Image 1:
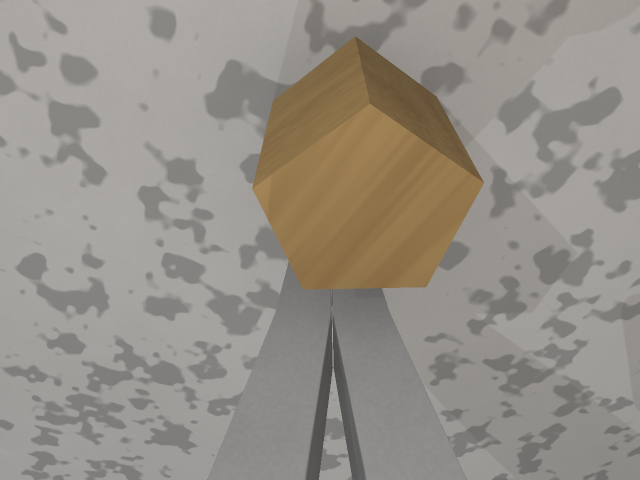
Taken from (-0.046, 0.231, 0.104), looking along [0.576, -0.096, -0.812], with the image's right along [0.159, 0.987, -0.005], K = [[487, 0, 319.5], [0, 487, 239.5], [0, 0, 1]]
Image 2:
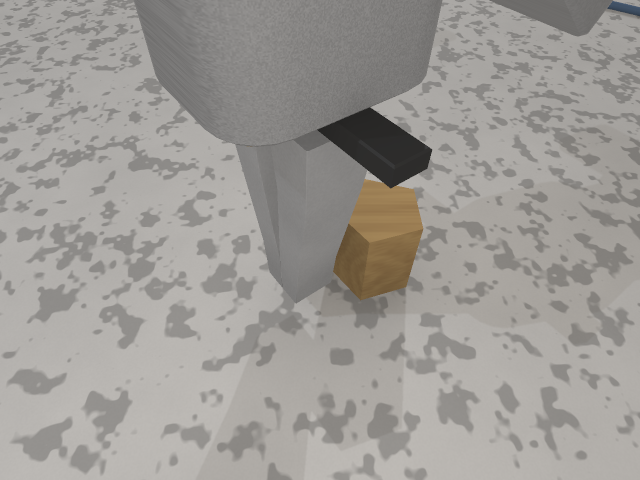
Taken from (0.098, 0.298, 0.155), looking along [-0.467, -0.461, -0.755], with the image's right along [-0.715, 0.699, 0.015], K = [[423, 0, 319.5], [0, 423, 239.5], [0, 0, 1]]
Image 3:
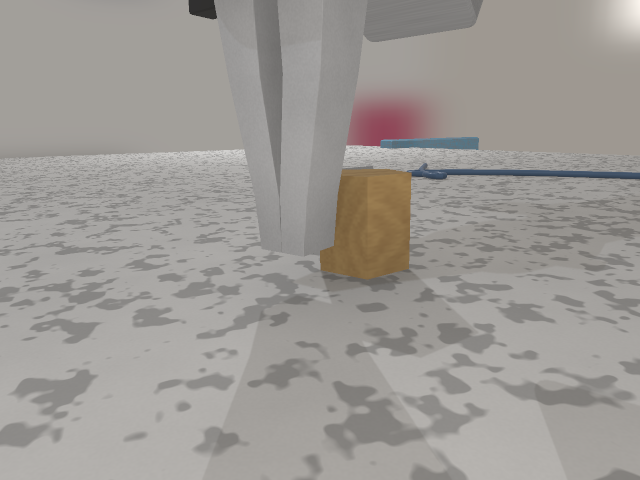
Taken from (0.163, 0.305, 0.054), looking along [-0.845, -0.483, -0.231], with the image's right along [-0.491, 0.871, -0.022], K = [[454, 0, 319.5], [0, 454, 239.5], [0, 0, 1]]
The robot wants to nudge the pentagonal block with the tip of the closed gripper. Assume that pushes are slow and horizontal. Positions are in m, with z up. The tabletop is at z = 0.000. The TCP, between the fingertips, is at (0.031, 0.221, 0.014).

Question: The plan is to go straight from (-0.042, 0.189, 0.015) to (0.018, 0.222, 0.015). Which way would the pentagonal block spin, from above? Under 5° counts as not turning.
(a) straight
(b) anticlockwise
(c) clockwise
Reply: b
